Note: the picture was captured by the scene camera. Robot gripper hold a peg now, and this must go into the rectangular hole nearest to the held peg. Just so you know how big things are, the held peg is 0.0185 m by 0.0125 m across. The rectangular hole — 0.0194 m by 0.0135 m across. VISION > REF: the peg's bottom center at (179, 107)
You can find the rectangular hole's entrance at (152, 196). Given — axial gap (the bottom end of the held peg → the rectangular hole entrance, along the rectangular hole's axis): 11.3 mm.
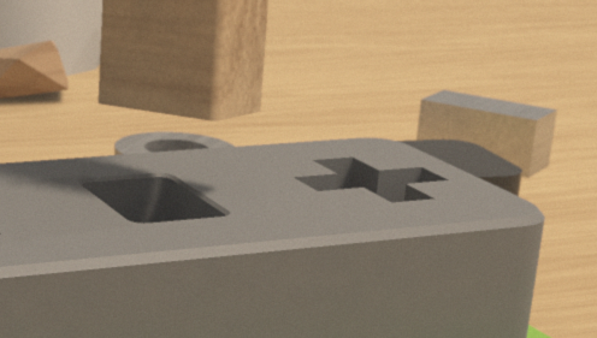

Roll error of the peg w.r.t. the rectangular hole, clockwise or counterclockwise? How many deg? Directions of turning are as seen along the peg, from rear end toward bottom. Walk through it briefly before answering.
Across its bottom, its midline runs from (121, 98) to (239, 116)
Matched to the rectangular hole, that would run from (149, 96) to (210, 118)
So it's rolled about 32° counterclockwise
So: Counterclockwise, 32 deg

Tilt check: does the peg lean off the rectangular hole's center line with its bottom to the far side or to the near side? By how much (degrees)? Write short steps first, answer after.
If it were straight, the peg would be seen about 76° from end-on
It's seen about 81° from end-on
Its rear end leans 81 - 76 = 5° to the far side, so its bottom points to the near side
So: Near side, 5 deg

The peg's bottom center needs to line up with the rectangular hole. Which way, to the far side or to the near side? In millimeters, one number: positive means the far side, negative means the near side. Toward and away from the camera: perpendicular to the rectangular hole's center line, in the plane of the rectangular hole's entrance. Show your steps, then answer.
Bottom at (179, 107), rectangular hole at (152, 196)
Gap along the axis ≈ 11.3 mm
Pushed straight in, it lands at (173, 189)
Its miss has a component of 8.9 px to the far side
Scale that way ≈ 2.18 px/mm
Offset = 8.9 / 2.18 = 4.1 mm
So: -4.1

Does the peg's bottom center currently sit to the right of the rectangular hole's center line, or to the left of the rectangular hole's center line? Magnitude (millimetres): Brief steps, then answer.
Bottom at (179, 107), rectangular hole at (152, 196)
Gap along the axis ≈ 11.3 mm
Pushed straight in, it lands at (173, 189)
Its miss has a component of 21.3 px right
Scale that way ≈ 7.52 px/mm
Offset = 21.3 / 7.52 = 2.8 mm
So: Right, 2.8 mm

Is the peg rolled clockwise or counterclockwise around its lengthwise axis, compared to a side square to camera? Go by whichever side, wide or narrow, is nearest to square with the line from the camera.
Clockwise

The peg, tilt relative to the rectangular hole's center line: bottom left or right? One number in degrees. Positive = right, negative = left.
0

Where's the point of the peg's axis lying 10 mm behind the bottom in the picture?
(183, 30)

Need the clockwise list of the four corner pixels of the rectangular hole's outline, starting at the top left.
(77, 179), (167, 173), (231, 214), (135, 223)

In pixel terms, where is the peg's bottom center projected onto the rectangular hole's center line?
(156, 113)

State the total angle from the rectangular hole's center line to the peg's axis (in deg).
5 deg
